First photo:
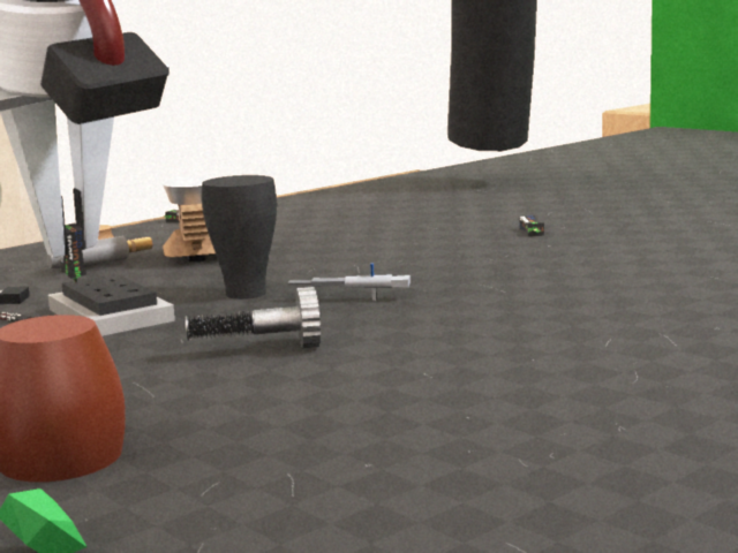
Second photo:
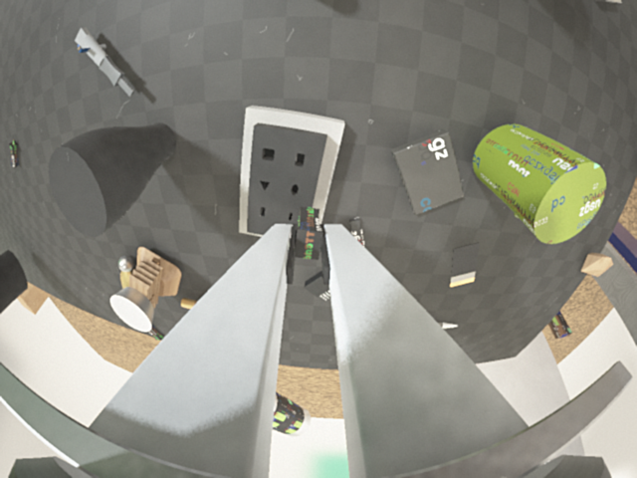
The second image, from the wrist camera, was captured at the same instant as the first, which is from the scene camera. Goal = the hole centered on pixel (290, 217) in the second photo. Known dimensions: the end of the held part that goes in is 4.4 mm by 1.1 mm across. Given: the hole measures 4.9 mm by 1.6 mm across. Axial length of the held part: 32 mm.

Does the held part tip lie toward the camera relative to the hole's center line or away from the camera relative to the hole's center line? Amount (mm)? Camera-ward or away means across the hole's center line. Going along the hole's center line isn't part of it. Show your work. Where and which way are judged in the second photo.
The second photo: leading end at [308, 215], hole at [290, 217]
The first photo: leading end at [75, 282], hole at [87, 284]
Let g be the gap along the axis, d the offset away from the second photo's camera, and s the offset to the right in the second photo
s ≈ 8.1 mm
In the second photo it looks -3.2 mm out along the axis: 0.54 g + 0.84 d - 0.05 s = -3.2
In the first photo it looks 2.1 mm out along the axis: 0.97 g + 0.22 d - 0.06 s = 2.1
Solving: g = 4.0 mm, d = -5.9 mm
=> 5.9 mm toward
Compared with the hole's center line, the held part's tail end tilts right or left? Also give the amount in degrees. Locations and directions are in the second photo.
2° right
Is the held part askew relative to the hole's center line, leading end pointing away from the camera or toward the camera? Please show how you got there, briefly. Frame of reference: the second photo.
If it were straight, the held part would be seen about 31° from end-on
It's seen about 19° from end-on
Its tail end leans 31 - 19 = 12° toward the camera, so its leading end points away from the camera
=> Away
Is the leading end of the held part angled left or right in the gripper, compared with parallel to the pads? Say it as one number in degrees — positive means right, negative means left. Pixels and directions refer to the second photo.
0
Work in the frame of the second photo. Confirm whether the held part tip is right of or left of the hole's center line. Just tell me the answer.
Right
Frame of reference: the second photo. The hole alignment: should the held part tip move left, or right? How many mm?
8.1 mm left
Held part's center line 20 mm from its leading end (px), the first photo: [72, 248]
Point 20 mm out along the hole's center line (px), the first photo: [83, 249]
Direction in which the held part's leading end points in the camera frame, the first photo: [-0.03, 0.90, 0.44]
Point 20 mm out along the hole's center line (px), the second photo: [283, 241]
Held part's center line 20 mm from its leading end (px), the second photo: [308, 231]
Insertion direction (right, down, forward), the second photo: [0.07, -0.58, 0.81]
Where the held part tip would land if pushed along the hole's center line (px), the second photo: [309, 210]
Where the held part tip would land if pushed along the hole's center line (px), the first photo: [76, 289]
